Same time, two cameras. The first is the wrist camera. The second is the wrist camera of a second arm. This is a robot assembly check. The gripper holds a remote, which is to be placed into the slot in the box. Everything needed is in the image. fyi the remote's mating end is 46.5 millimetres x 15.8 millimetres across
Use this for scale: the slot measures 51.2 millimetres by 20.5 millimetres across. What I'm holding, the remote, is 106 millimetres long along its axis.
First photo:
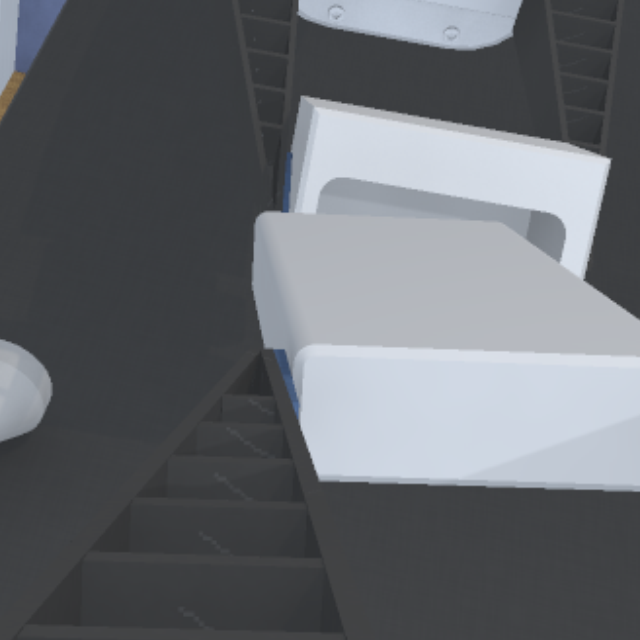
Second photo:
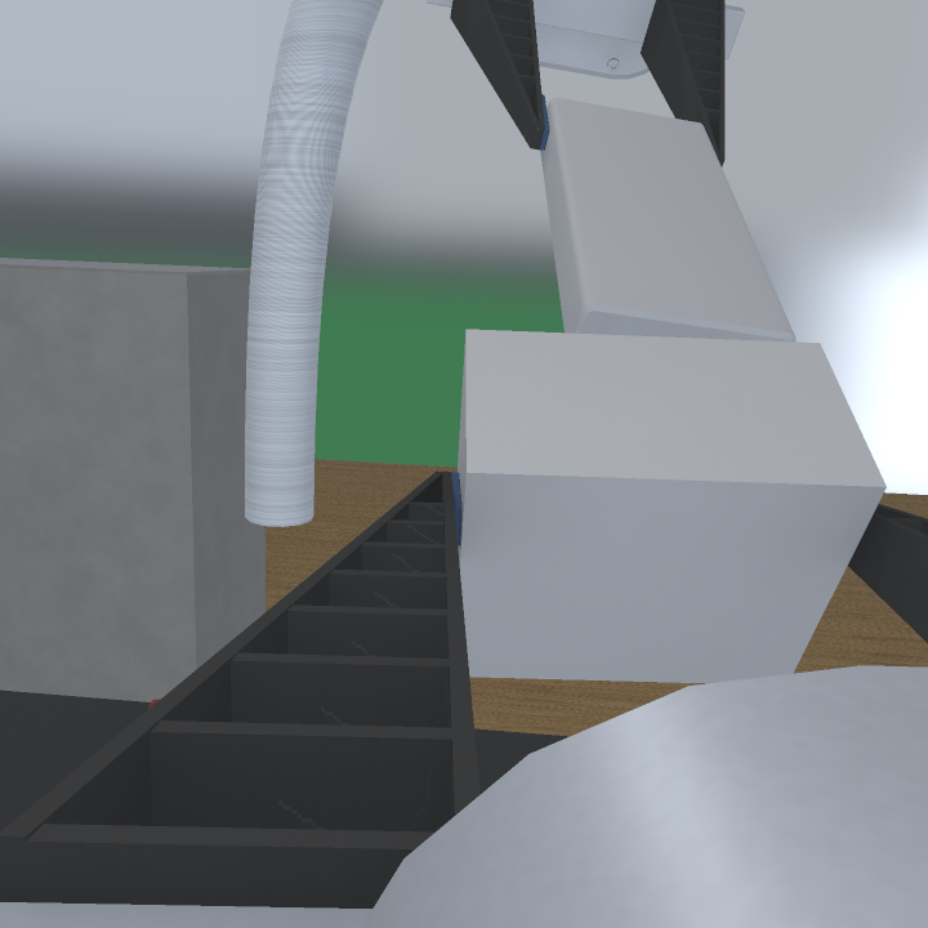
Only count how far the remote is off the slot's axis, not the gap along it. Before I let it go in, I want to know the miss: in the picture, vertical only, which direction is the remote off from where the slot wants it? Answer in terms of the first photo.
Up
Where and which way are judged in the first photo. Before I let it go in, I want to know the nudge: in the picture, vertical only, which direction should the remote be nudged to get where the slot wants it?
Down
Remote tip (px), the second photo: x=681, y=351
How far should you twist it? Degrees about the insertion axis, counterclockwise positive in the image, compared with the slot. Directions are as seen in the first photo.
-7.2
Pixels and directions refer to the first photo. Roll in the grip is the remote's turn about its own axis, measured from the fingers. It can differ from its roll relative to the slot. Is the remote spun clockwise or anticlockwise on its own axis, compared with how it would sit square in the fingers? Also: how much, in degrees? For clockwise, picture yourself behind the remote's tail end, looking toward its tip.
0.0 degrees
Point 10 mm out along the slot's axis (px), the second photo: x=619, y=397
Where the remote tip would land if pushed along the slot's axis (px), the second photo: x=705, y=437
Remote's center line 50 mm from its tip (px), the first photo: x=421, y=316
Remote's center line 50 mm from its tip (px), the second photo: x=648, y=231
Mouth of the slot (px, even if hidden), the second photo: x=626, y=431
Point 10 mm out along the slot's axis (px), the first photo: x=446, y=252
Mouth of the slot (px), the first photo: x=437, y=244
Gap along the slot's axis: 27.0 mm
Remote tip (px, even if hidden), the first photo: x=379, y=258
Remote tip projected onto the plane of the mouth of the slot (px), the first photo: x=362, y=235
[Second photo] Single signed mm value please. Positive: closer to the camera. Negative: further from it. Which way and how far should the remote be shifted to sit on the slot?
6.1
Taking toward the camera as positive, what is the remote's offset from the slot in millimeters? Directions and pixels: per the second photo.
-6.1 mm
